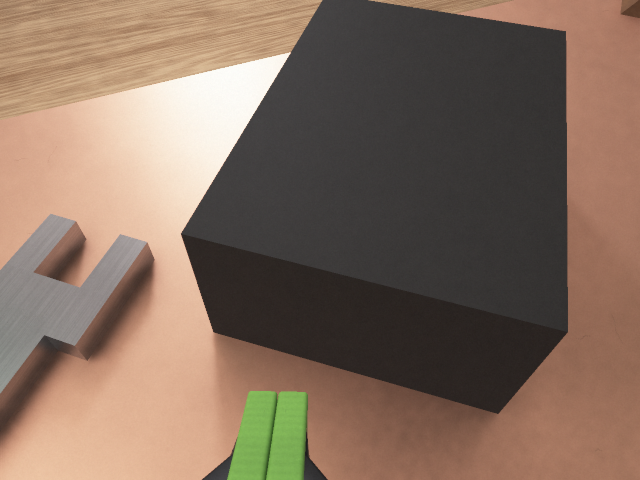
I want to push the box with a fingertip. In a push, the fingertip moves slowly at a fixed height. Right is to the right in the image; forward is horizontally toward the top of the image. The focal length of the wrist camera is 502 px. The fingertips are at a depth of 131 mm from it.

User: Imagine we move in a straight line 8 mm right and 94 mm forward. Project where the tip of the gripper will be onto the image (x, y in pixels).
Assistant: (312, 167)

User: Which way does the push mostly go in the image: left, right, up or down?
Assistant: up

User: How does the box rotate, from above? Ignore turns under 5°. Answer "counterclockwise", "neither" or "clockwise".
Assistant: clockwise

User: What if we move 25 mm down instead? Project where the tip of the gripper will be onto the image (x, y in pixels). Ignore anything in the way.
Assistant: (282, 448)

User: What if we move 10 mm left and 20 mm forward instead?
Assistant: (246, 349)

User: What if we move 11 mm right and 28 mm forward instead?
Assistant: (318, 325)

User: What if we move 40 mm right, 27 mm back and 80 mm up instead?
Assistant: (609, 433)

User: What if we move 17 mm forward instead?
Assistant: (281, 359)

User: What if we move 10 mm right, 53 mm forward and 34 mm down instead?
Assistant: (317, 309)

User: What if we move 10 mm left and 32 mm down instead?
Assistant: (250, 454)

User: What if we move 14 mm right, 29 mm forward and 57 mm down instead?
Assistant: (326, 392)
